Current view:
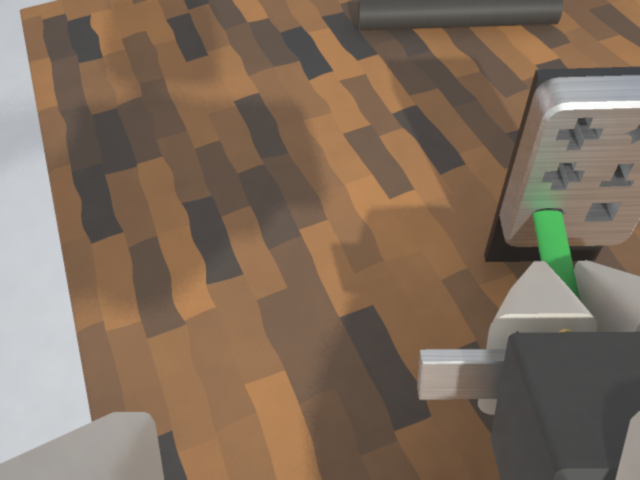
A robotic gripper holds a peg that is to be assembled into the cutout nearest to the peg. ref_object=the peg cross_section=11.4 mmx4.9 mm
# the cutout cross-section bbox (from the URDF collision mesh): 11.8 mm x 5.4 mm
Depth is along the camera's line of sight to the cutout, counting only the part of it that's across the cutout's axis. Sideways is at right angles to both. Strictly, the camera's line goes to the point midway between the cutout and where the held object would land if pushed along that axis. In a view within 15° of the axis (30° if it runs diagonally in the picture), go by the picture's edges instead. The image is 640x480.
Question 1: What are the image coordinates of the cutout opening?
(548, 213)
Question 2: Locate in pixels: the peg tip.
(547, 213)
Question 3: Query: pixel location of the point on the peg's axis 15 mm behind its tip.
(553, 246)
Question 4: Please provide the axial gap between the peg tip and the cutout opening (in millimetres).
0 mm
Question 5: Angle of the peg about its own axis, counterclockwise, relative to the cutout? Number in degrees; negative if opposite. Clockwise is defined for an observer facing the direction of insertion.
-0.3
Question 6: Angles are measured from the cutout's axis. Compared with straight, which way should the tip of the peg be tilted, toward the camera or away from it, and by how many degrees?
Away from the camera, 5.7°
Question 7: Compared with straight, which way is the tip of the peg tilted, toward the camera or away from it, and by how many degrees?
Toward the camera, 5.7°
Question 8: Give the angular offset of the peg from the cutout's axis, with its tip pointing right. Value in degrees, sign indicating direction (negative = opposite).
3.6
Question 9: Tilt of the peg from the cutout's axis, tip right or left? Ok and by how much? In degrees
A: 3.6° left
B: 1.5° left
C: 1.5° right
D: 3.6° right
D
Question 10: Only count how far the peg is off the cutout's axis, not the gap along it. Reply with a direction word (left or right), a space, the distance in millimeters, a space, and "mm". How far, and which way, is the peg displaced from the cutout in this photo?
left 1 mm
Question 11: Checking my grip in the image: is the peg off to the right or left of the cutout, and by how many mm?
Left, 1 mm
